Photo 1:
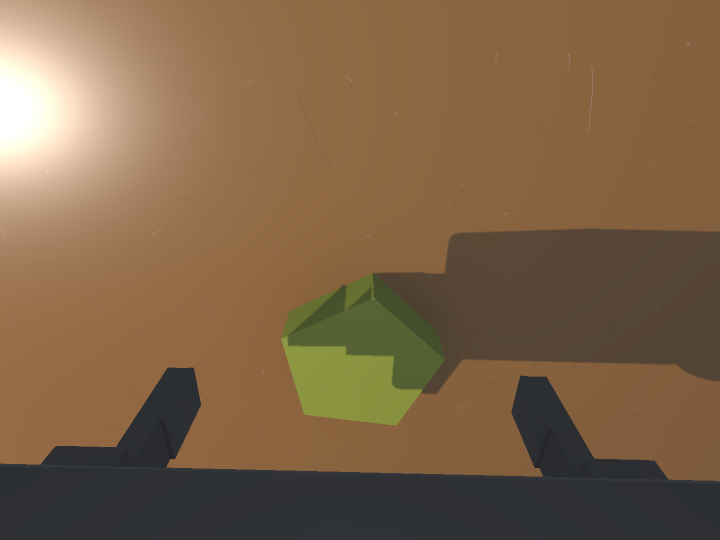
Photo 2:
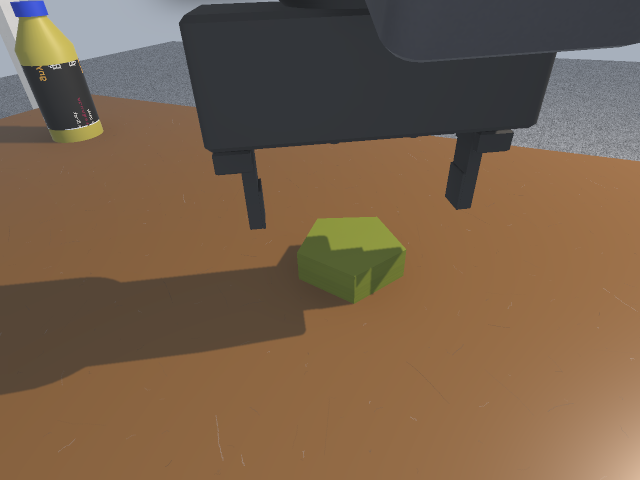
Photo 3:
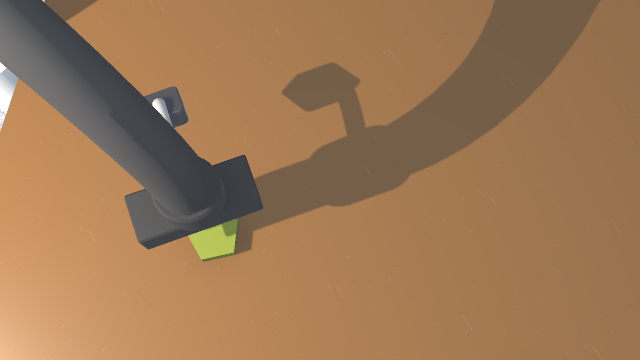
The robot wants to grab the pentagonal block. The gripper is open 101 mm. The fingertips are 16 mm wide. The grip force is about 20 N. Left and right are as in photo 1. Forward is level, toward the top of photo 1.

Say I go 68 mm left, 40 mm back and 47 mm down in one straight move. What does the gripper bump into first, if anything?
The pentagonal block
